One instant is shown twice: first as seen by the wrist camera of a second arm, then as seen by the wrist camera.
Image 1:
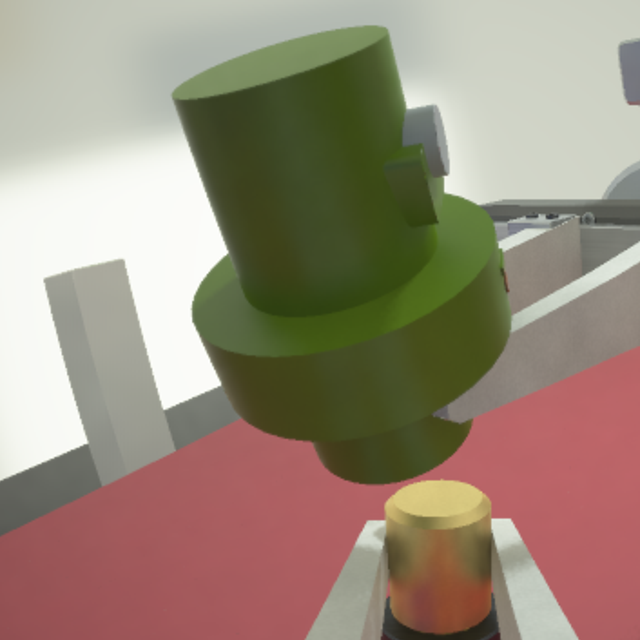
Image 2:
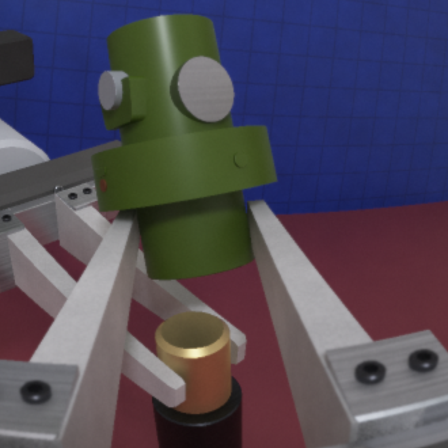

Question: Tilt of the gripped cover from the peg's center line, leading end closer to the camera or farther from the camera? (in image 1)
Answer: Farther
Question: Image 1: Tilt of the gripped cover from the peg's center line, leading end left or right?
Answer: Right
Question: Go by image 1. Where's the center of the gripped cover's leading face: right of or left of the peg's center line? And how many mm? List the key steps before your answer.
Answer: Leading end at (393, 426), peg at (437, 497)
Gap along the axis ≈ 18.9 mm
Pushed straight on, it lands at (397, 505)
Its miss has a component of 40.6 px left
Scale that way ≈ 4.47 px/mm
Offset = 40.6 / 4.47 = 9.1 mm
Final answer: Left, 9.1 mm
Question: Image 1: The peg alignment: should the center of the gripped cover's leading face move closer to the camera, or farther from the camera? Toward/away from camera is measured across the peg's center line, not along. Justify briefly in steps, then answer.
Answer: Image 1: leading end at (393, 426), peg at (437, 497)
Image 2: leading end at (201, 267), peg at (192, 329)
Let g be the gap along the axis, d the offset away from image 1's camera, and s the offset to the right in image 1
s ≈ -9.1 mm
In image 1 it looks 15.6 mm out along the axis: 0.91 g + 0.42 d + 0.01 s = 15.6
In image 2 it looks 20.1 mm out along the axis: 0.77 g - 0.46 d - 0.44 s = 20.1
Solving: g = 18.8 mm, d = -3.5 mm
Final answer: Farther
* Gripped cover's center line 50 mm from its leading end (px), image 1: (326, 217)
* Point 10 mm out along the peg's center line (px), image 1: (436, 457)
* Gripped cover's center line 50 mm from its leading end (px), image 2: (174, 118)
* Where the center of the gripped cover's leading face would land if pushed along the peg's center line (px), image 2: (203, 312)
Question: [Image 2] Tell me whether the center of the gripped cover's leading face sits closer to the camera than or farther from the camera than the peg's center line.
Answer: Farther
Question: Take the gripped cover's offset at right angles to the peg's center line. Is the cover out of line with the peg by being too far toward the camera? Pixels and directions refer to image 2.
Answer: No
